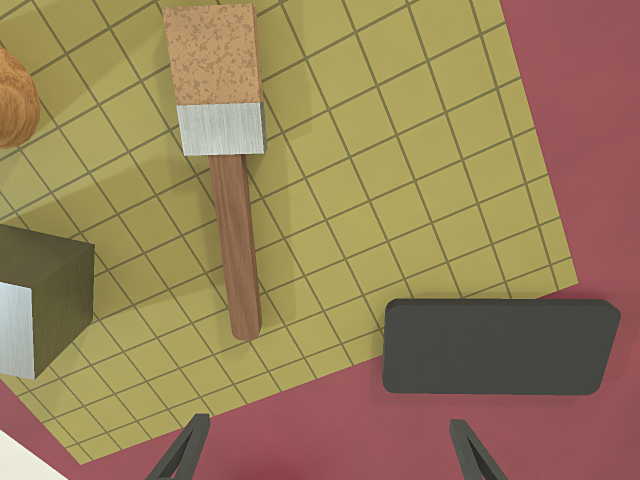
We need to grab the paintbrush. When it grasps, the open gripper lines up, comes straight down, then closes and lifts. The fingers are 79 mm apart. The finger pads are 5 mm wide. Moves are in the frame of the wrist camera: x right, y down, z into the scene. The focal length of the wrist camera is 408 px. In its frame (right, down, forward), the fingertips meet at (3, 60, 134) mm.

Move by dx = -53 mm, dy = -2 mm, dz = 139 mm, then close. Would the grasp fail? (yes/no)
no

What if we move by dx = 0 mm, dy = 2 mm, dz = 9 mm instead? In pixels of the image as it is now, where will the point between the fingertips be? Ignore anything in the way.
(328, 415)

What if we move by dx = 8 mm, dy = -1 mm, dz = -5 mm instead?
(354, 424)
